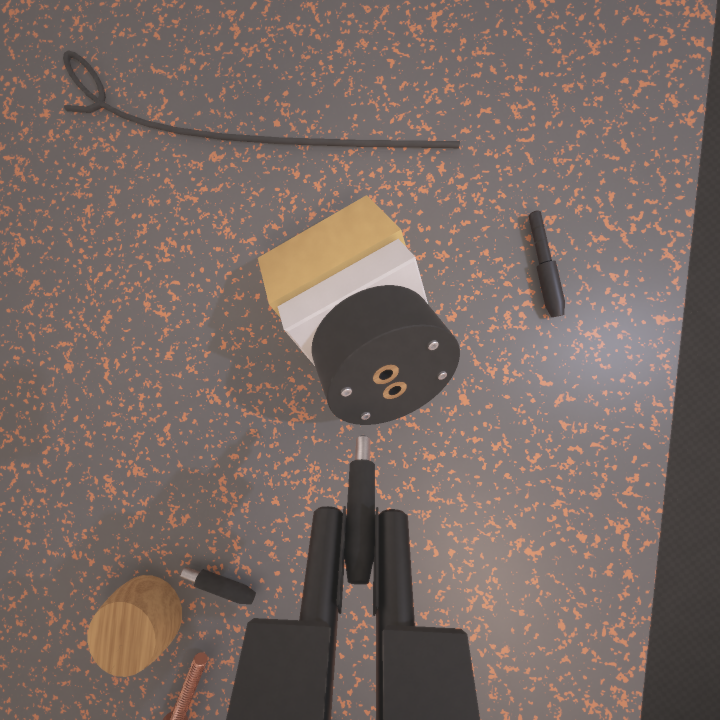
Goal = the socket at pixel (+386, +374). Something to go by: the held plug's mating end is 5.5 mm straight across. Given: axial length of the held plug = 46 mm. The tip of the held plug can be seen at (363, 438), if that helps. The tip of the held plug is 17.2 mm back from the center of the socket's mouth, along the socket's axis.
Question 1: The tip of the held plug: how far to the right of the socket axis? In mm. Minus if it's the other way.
-18.4
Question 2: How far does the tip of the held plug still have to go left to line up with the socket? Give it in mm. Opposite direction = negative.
-18.4
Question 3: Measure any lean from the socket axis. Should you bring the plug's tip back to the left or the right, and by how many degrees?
The left, 20°
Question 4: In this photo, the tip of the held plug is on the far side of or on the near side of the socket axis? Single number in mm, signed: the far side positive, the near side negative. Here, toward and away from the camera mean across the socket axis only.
7.5
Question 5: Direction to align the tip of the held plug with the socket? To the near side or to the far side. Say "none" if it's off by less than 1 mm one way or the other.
Near side
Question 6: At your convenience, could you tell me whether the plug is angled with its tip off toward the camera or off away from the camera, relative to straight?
Away
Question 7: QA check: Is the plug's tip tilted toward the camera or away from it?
The tip is tilted 7° away from the camera.
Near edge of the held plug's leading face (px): (362, 435)
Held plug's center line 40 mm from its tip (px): (359, 558)
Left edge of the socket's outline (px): (379, 377)
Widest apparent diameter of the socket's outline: 15 px
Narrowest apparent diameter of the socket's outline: 9 px
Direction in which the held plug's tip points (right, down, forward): [0.04, -0.71, 0.70]
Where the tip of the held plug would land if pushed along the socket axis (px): (349, 403)
